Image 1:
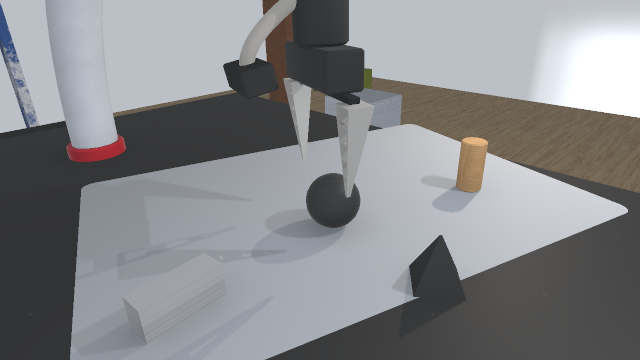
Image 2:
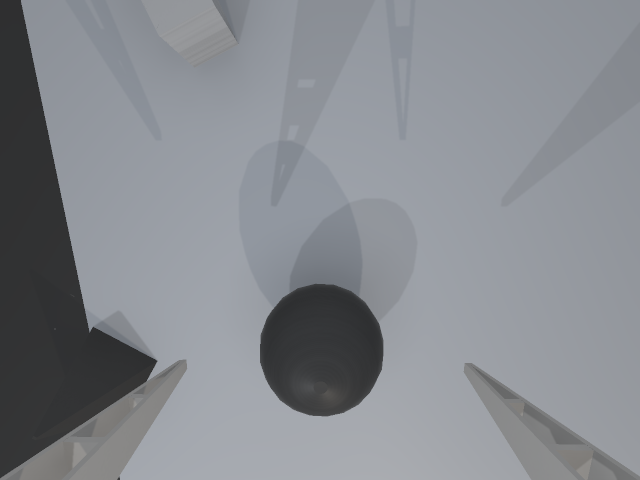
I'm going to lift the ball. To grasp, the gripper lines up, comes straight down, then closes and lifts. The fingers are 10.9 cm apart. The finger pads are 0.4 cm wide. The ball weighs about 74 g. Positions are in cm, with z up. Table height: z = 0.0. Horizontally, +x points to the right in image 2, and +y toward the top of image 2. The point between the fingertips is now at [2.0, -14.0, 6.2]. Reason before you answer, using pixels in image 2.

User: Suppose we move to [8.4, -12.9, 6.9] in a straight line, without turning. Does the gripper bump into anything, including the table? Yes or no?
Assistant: Path of the gripper's tip: [324, 365] to [501, 351]
Height above the table: 6.2 cm to 6.9 cm
Nothing is in the way.
Answer: No
